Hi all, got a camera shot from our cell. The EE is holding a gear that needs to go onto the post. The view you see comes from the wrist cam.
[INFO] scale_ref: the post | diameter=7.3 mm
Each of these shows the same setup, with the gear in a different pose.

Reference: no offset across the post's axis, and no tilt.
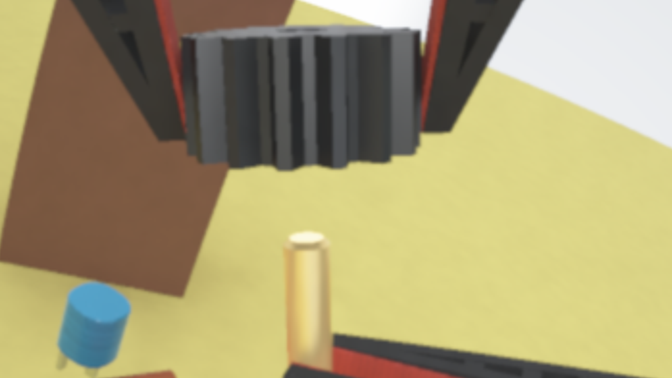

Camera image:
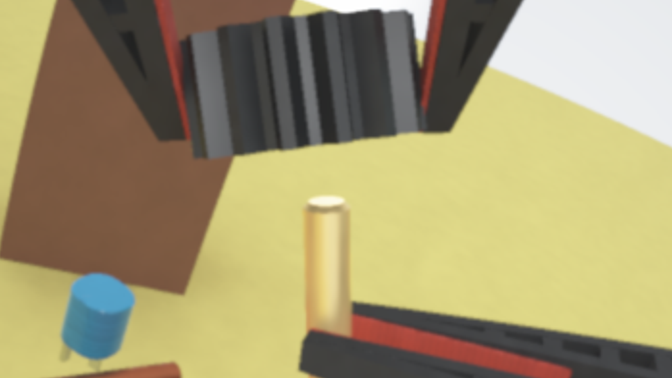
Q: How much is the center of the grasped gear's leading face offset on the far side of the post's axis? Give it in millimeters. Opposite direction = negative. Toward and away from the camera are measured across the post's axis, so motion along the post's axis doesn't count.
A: -1
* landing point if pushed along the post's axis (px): (311,202)
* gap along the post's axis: 9 mm
